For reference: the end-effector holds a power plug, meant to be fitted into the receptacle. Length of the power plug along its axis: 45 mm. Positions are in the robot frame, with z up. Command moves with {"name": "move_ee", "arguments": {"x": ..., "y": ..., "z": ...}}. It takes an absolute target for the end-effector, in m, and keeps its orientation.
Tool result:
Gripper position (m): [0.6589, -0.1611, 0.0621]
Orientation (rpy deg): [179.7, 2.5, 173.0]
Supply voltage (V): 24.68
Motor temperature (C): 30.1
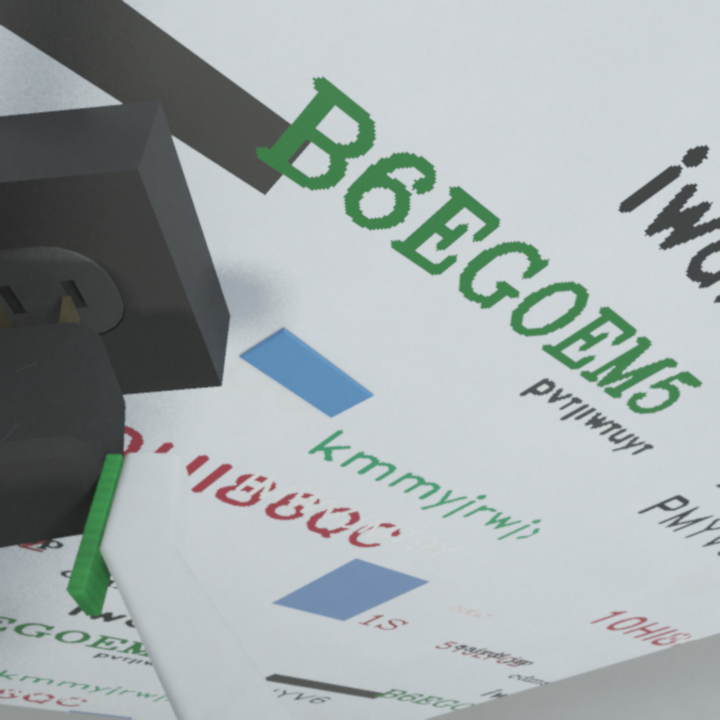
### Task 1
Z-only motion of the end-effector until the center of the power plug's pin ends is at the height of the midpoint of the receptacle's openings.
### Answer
{"name": "move_ee", "arguments": {"x": 0.6589, "y": -0.1611, "z": 0.0593}}
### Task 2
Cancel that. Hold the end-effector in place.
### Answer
{"name": "move_ee", "arguments": {"x": 0.6589, "y": -0.1611, "z": 0.0621}}
